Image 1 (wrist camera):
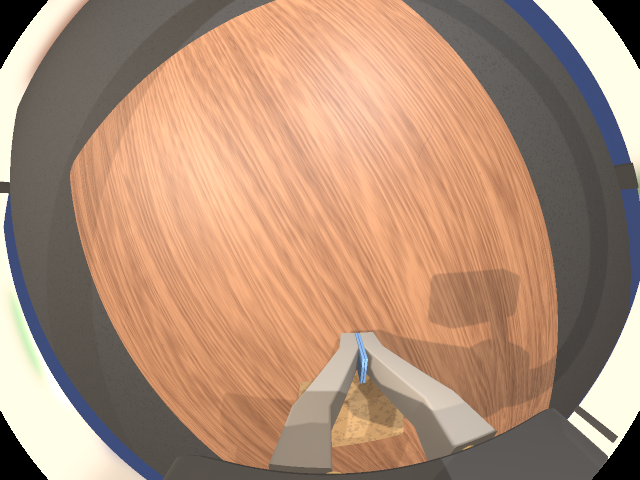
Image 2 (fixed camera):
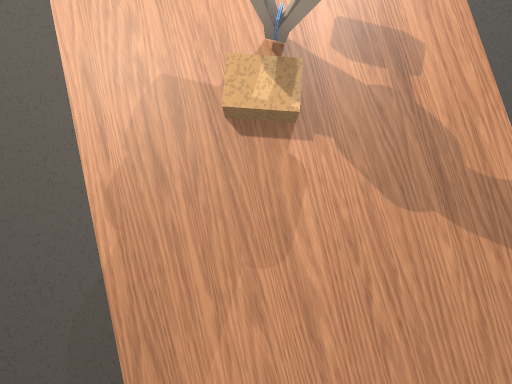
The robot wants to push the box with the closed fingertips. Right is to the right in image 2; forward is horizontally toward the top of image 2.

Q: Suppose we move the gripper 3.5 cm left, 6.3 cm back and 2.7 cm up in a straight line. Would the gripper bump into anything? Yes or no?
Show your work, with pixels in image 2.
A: Path of the gripper's tip: (277, 33) to (237, 85)
Height above the table: 1.1 cm to 3.7 cm
After 2.8 cm, a finger hits the box at (274, 56).
Answer: Yes
